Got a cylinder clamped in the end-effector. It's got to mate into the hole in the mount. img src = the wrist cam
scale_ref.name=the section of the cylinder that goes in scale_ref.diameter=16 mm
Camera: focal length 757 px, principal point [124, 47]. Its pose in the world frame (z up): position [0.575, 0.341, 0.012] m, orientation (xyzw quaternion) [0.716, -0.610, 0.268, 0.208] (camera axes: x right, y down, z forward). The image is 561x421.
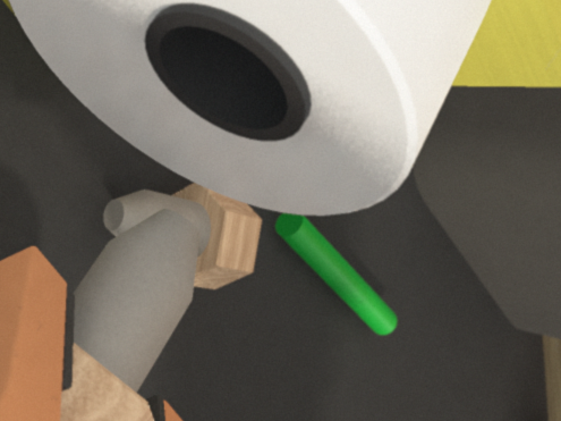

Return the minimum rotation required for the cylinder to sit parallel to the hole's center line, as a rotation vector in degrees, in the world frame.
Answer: [0, 0, 0]
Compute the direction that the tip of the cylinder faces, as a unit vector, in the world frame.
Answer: [0.80, -0.60, 0.00]
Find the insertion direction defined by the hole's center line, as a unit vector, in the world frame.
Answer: [0.80, -0.60, 0.00]
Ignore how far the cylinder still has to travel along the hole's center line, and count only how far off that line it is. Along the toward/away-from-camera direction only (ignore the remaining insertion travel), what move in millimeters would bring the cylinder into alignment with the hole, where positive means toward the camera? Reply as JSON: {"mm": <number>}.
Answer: {"mm": 39.5}
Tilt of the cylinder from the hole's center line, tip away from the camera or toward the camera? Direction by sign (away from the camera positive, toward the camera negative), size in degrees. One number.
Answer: 0
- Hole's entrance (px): [221, 79]
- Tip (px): [179, 224]
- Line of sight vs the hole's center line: 59°
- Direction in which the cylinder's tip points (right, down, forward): [0.55, -0.68, 0.48]
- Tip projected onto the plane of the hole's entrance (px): [191, 205]
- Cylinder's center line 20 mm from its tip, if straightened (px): [112, 327]
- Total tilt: 0°
